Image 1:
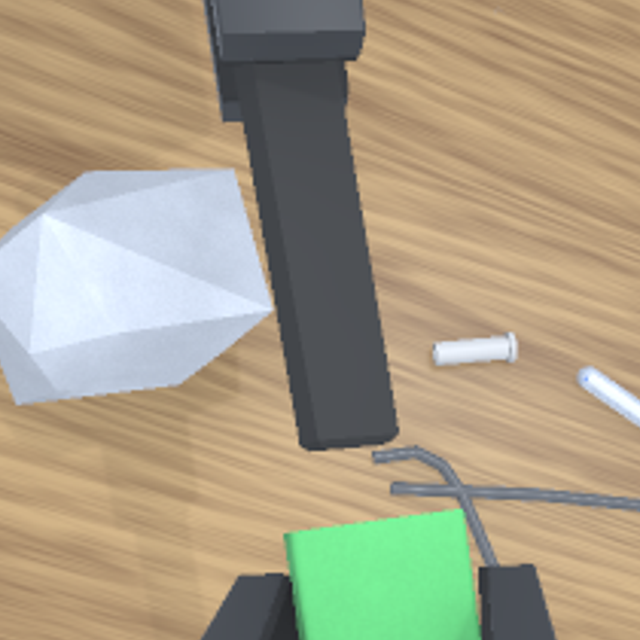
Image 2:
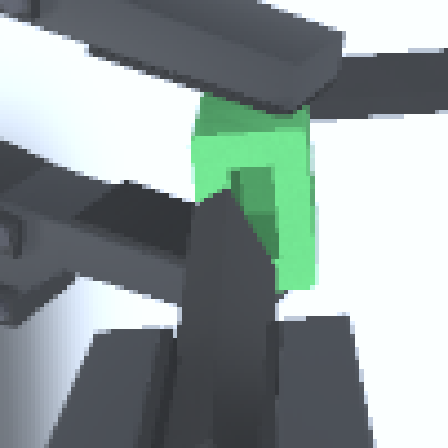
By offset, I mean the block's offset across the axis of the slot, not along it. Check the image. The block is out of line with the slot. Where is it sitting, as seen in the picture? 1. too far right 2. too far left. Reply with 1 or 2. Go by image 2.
2

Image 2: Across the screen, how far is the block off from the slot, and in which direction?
2 mm to the left

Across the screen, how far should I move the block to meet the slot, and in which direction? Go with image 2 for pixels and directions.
2 mm to the right

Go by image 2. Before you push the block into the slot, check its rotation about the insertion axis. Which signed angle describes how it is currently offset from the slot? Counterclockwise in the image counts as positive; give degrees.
+24.4°

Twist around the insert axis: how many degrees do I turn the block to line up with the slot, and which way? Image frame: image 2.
24.4°, clockwise

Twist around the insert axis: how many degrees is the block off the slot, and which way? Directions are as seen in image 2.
24.4°, counterclockwise

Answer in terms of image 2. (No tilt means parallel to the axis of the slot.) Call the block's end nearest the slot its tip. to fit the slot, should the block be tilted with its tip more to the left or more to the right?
right

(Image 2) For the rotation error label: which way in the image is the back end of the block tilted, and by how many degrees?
Right, 1.7°

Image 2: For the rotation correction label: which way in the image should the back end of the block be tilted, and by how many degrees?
Left, 1.7°

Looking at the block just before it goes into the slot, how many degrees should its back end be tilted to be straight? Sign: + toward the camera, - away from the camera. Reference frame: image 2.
-1.6°

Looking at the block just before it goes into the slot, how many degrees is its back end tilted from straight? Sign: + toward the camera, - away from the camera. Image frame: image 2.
+1.6°

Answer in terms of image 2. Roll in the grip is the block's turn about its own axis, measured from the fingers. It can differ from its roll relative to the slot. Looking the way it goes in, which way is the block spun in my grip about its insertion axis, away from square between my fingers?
Counterclockwise

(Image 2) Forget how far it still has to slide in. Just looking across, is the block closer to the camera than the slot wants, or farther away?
closer
